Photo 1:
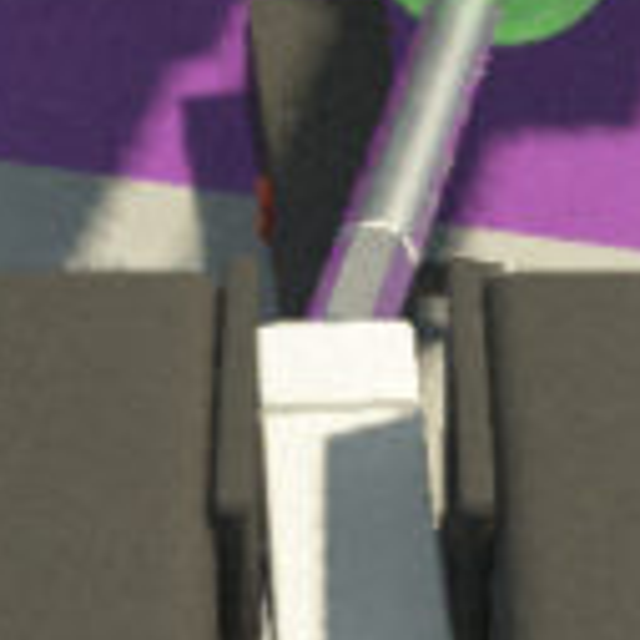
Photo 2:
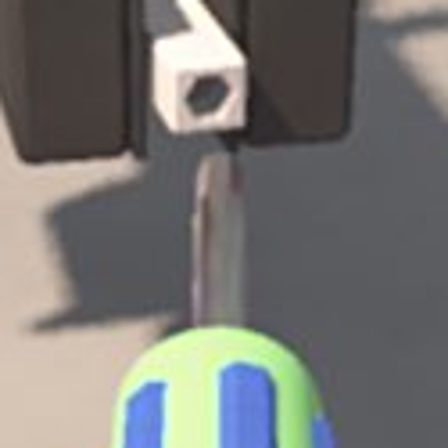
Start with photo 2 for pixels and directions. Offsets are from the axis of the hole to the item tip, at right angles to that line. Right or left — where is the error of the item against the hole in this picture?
Left

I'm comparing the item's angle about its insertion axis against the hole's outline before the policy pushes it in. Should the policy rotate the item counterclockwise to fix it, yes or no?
No.

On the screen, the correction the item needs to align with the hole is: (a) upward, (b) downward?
(a) upward

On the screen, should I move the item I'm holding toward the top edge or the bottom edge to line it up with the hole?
top

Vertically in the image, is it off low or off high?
Low

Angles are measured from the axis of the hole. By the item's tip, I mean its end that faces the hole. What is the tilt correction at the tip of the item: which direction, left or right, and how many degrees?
Left, 15°

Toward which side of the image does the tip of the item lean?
Right

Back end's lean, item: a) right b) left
b
